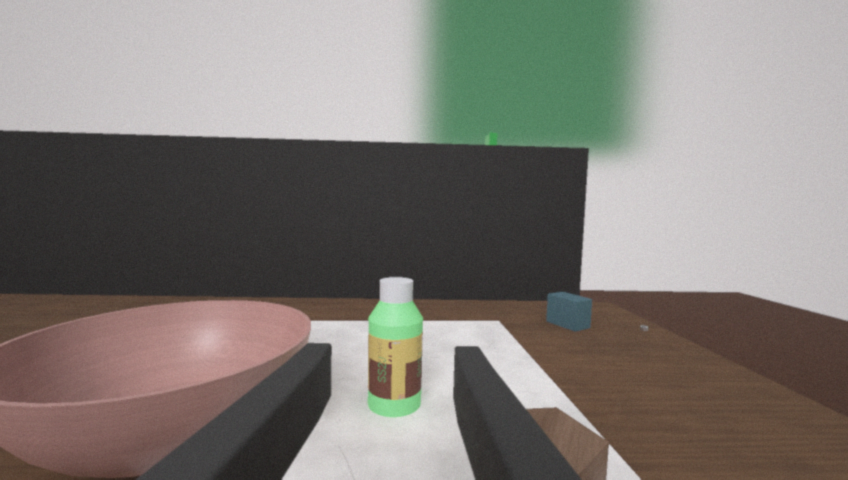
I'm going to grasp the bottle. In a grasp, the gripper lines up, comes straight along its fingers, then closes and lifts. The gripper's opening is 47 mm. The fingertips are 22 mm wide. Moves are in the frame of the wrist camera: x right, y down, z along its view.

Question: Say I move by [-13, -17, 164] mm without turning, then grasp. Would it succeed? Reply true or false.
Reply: false

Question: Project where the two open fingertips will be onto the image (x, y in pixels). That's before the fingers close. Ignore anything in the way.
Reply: [365, 280] and [422, 281]

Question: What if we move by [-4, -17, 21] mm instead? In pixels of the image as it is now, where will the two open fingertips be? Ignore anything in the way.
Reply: [334, 315] and [440, 317]
